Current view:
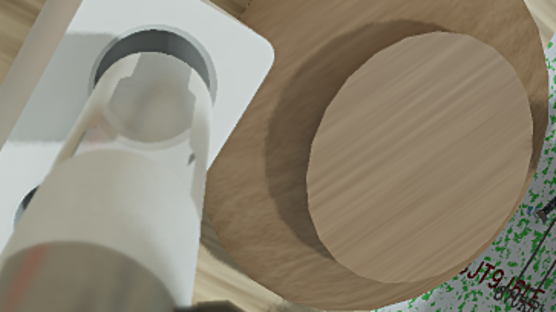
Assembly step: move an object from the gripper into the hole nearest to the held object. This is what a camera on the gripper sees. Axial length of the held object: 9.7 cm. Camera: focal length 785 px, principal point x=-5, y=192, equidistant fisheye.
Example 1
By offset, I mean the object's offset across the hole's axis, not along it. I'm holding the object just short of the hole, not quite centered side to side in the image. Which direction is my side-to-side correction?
Rightward.
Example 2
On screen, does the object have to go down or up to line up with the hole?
Up
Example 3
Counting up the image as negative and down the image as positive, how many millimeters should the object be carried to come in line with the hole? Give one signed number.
-0.7 mm
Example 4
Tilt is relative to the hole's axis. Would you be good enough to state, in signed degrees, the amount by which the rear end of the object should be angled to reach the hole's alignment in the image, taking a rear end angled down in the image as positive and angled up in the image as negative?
-3°
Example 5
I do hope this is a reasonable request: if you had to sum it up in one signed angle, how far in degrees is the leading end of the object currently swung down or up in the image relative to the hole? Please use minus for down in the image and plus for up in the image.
+3°
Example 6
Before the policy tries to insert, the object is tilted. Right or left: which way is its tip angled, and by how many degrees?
Right, 16 degrees
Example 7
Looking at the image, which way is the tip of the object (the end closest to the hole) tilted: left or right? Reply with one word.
right
